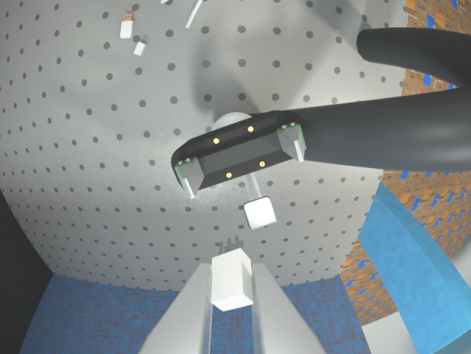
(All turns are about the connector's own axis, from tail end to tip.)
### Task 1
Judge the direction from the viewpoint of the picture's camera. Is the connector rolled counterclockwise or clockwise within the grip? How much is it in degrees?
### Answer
29 degrees counterclockwise
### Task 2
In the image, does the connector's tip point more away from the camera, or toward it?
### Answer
away
